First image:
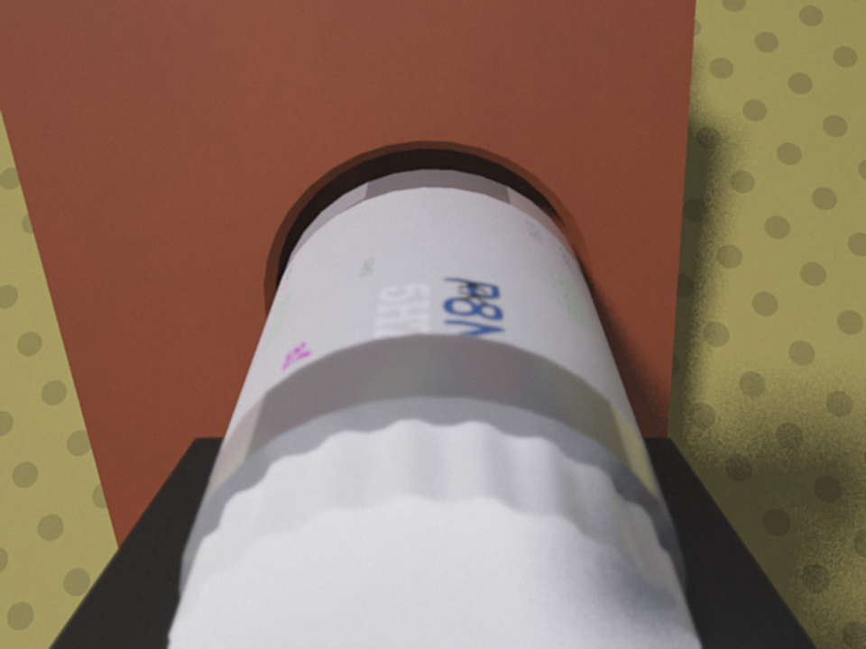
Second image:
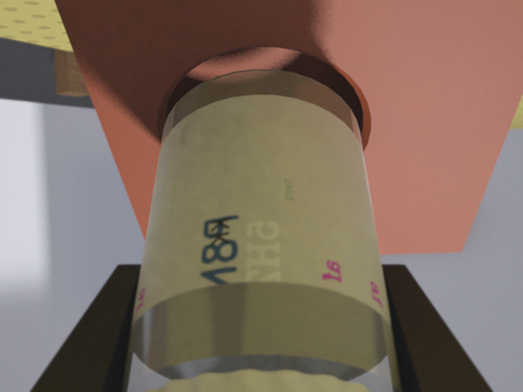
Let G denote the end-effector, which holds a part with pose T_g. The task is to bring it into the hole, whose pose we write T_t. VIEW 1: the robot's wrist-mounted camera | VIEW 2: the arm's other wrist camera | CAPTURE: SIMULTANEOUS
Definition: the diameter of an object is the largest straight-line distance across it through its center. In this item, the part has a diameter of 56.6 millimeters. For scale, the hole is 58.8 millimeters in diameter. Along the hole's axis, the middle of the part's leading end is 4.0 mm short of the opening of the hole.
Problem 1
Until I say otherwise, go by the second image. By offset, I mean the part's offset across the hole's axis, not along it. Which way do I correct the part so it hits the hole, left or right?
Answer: right
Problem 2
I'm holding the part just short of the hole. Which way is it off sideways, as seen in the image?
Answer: Left.
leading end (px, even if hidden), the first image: (433, 312)
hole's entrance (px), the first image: (428, 302)
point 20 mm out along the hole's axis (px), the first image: (428, 352)
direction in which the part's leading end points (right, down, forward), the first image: [0.00, -0.45, 0.89]
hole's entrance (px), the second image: (264, 134)
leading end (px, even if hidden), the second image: (261, 143)
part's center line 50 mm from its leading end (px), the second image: (261, 295)
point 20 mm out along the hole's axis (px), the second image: (264, 186)
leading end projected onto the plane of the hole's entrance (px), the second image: (261, 133)
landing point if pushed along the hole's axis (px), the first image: (433, 303)
